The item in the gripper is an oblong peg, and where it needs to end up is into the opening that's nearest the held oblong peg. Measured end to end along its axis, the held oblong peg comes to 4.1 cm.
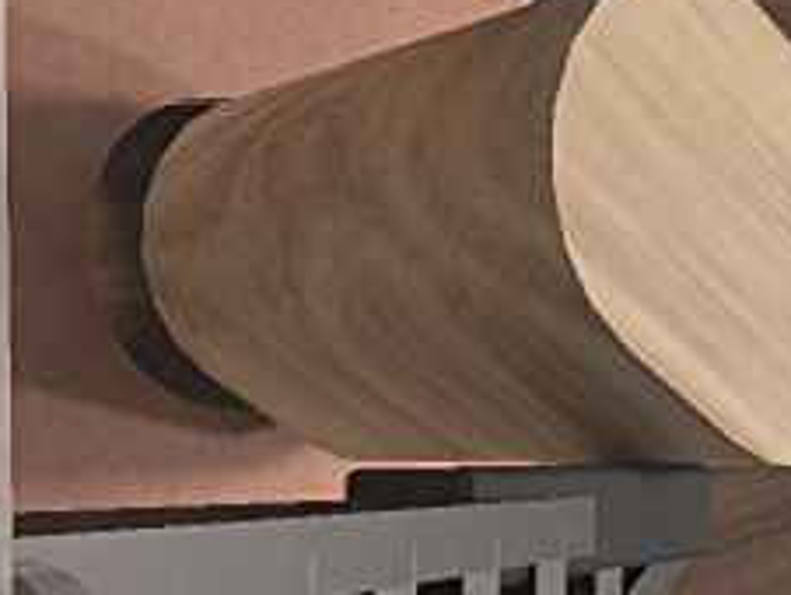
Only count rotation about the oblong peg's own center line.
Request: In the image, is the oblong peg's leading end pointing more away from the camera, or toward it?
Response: away
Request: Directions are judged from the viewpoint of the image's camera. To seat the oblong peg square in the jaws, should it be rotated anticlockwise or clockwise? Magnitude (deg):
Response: anticlockwise, 29 degrees
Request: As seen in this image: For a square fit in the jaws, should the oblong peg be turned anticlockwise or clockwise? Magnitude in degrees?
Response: anticlockwise, 29 degrees
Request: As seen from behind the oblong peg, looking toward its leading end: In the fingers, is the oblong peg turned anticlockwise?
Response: no
